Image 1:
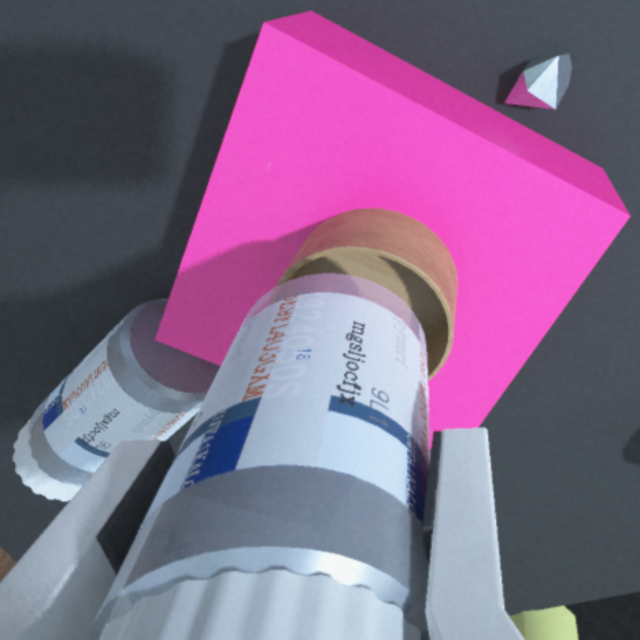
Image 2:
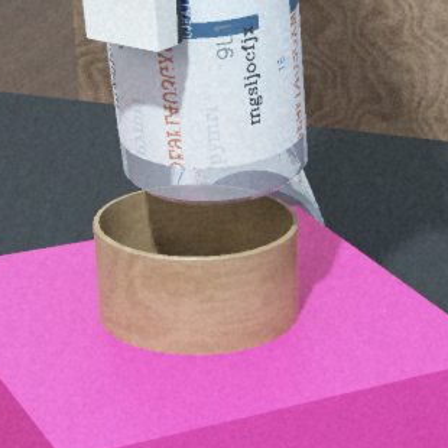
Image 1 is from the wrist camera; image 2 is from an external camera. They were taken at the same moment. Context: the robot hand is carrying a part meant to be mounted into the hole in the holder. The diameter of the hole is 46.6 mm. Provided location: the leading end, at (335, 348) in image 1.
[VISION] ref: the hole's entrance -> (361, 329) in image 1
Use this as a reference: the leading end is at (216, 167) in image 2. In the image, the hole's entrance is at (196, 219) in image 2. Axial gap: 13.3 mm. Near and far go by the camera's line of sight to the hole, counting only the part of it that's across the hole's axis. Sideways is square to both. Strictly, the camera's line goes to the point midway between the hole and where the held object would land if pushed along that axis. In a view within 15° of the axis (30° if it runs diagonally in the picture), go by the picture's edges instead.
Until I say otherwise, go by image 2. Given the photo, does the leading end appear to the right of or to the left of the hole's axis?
Right
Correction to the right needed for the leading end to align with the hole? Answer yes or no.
No
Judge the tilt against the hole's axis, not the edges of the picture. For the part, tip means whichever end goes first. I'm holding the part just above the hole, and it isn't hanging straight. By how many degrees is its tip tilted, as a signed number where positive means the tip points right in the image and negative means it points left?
4°
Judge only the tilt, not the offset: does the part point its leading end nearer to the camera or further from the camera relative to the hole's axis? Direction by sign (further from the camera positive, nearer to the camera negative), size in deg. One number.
+6
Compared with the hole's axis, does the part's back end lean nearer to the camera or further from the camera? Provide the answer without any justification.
Nearer
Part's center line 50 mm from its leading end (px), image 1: (294, 543)
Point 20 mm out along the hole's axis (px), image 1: (343, 381)
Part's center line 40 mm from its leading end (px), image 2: (201, 3)
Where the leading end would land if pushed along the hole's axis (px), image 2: (218, 219)
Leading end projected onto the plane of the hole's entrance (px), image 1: (348, 316)
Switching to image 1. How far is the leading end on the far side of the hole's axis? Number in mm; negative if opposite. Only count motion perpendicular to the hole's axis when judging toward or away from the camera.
-2.6
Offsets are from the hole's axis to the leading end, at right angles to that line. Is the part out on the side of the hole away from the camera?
No
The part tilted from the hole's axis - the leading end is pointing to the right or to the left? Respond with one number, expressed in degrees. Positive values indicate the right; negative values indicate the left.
-6
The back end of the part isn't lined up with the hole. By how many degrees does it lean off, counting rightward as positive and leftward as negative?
+6°
